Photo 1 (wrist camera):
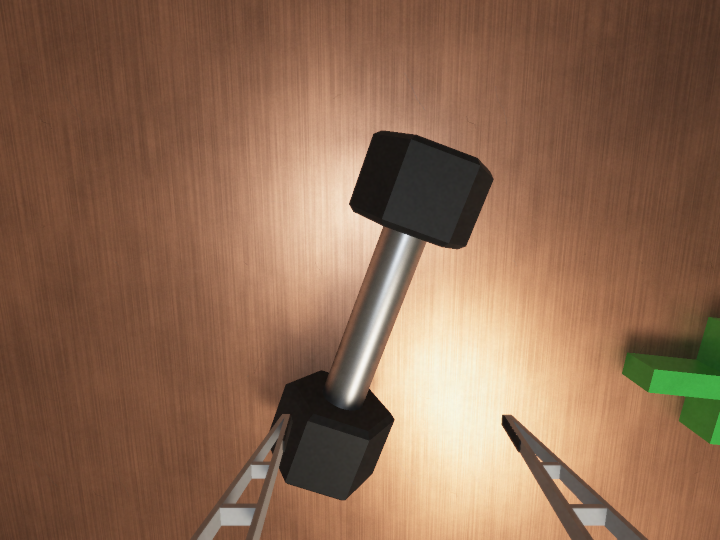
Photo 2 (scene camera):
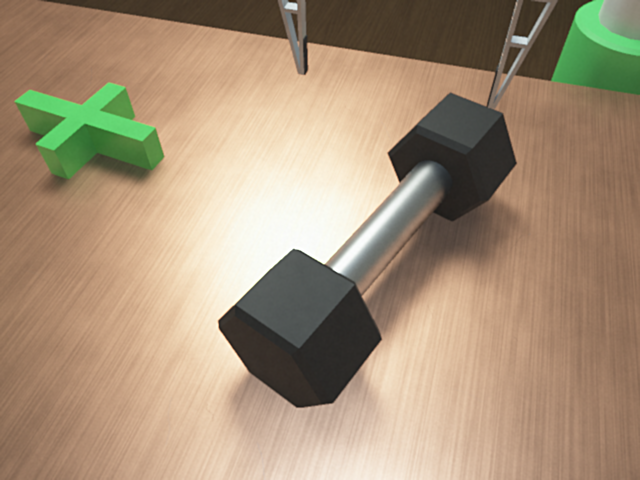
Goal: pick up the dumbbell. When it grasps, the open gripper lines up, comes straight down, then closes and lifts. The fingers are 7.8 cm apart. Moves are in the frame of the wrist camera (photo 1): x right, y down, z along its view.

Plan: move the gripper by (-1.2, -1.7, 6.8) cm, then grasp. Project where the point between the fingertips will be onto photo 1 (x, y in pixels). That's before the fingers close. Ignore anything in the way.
(363, 342)

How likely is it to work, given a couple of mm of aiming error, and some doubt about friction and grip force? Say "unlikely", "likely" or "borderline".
unlikely

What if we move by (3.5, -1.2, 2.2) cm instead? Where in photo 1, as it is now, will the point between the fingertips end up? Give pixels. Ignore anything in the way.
(474, 371)

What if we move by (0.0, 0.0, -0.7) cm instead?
(399, 426)
